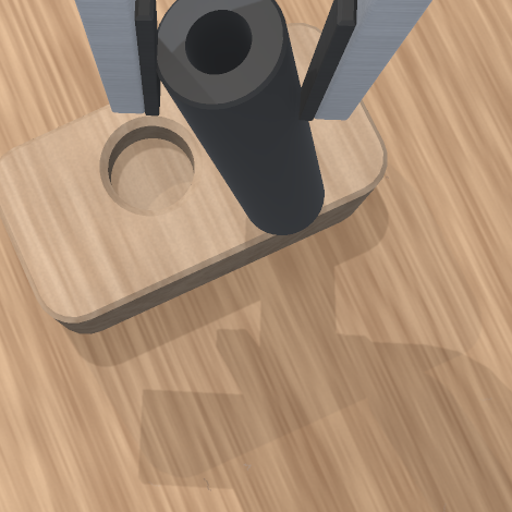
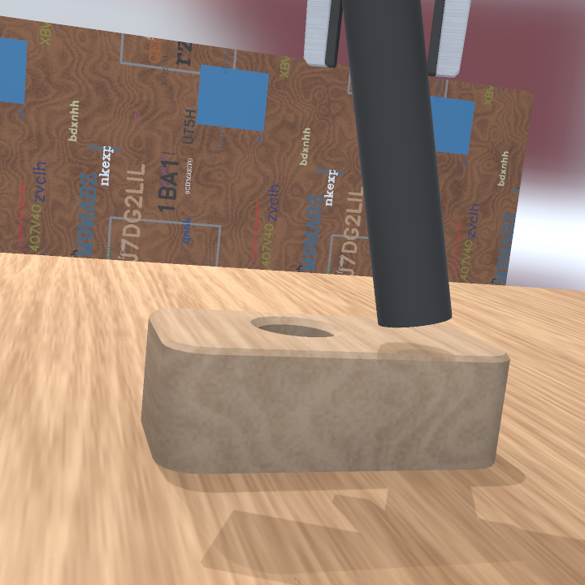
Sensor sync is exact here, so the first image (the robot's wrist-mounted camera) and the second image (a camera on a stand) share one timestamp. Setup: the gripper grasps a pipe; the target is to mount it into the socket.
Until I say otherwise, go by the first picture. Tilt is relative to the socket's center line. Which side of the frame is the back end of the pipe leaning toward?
Left
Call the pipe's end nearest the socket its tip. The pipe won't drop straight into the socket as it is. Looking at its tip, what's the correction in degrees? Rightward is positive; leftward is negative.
-13.0°
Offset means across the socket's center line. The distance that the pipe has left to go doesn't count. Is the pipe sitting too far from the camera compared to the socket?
No
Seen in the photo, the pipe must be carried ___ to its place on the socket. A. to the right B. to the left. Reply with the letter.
B
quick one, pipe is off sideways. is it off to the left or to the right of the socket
to the right
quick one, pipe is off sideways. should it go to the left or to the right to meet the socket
to the left
